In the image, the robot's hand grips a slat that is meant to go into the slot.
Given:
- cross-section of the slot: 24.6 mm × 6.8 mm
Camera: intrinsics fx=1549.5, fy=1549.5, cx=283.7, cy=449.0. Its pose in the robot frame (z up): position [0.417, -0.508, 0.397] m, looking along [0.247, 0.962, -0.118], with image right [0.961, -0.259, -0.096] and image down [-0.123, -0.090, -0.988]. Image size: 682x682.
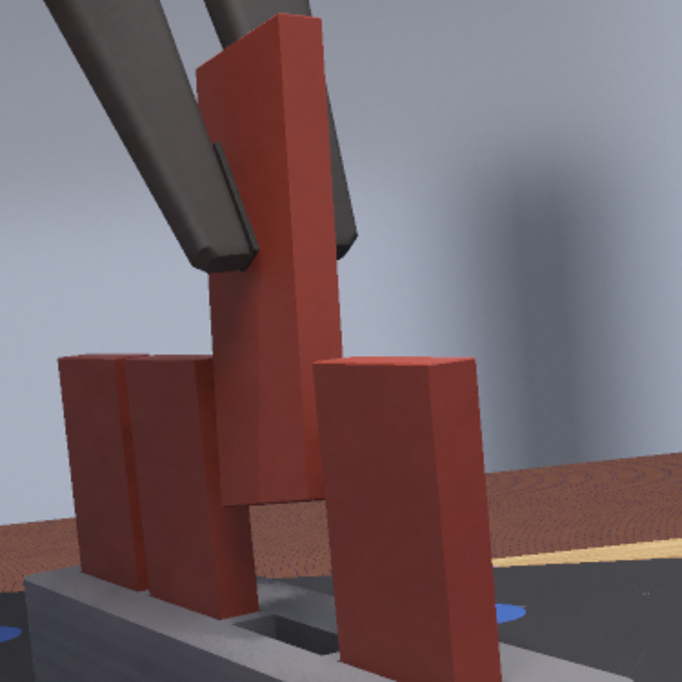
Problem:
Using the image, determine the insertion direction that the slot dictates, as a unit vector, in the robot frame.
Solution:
[0.00, 0.00, -1.00]
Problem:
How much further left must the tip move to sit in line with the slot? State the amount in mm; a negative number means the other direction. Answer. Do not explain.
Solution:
0.0
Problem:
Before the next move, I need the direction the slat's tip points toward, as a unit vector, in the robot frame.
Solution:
[-0.07, -0.15, -0.99]
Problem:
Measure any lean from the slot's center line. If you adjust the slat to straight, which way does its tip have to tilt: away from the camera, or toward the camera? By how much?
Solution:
Away from the camera, 9 degrees
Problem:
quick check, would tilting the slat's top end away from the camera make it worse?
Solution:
yes
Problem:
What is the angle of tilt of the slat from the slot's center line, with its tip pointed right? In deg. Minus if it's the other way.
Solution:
-2
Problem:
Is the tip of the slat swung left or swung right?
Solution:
It's swung left.
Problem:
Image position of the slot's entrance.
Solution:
(296, 633)
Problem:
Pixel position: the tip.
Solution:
(283, 503)
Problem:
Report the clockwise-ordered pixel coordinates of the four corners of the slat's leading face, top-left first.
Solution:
(221, 507), (308, 500), (352, 498), (262, 505)
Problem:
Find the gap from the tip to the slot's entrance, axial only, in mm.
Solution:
17.1
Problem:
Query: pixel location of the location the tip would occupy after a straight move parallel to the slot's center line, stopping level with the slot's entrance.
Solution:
(296, 634)
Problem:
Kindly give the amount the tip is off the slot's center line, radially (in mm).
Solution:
0.1
